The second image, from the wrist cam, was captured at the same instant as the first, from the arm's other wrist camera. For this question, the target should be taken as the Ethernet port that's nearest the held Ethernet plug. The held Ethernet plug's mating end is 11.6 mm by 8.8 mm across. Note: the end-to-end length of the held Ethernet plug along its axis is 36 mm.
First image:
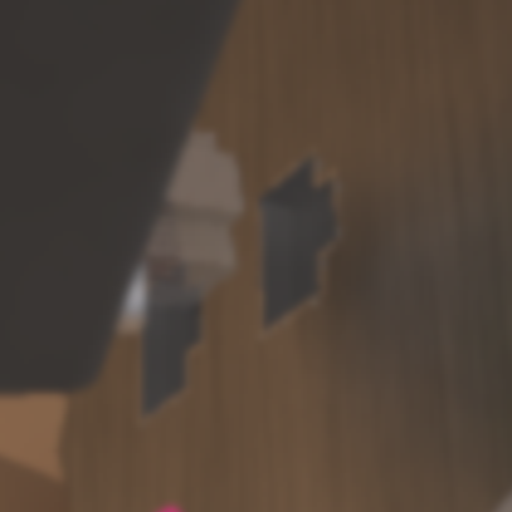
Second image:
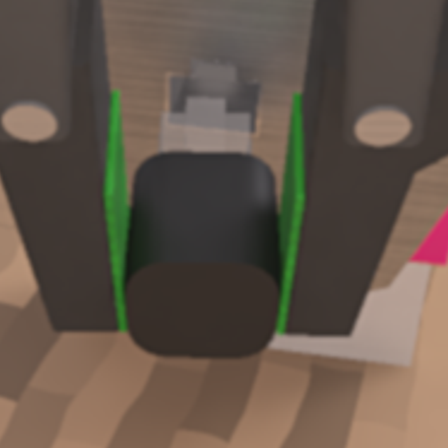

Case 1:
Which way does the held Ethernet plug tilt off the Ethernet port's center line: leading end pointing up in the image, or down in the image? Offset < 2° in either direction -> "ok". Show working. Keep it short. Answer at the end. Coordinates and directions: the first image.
Leading end at [205, 221]
10 mm back along its center line: [88, 204]
If it were straight, that would be at [91, 184]
The difference has a component of 19.7 px down in the image
At about 13.47 px/mm, that's 19.7 / 13.47 = 1.5 mm
Its rear end leans asin(1.5 / 10) = 9° that way, so its leading end points up in the image
=> up
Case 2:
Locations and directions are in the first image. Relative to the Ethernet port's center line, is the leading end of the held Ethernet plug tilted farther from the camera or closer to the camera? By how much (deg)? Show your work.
If it were straight, the held Ethernet plug would be seen about 63° from end-on
It's seen about 61° from end-on
Its rear end leans 63 - 61 = 2° closer to the camera, so its leading end points farther from the camera
=> 2° farther
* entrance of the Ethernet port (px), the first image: [289, 242]
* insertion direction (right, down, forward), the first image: [0.92, 0.26, 0.29]
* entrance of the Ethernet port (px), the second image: [213, 104]
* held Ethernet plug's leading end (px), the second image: [205, 133]
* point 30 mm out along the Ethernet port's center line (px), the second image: [176, 221]
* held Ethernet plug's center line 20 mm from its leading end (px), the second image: [203, 223]
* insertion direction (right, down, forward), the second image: [0.17, -0.61, 0.77]
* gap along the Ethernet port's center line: 7.1 mm
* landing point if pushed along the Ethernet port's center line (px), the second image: [212, 109]
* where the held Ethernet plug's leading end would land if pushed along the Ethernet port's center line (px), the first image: [283, 247]
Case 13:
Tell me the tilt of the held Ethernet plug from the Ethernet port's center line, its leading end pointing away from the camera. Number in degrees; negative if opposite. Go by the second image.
-1
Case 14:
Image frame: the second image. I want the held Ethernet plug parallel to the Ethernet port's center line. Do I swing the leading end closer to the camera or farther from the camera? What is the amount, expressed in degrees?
1° farther
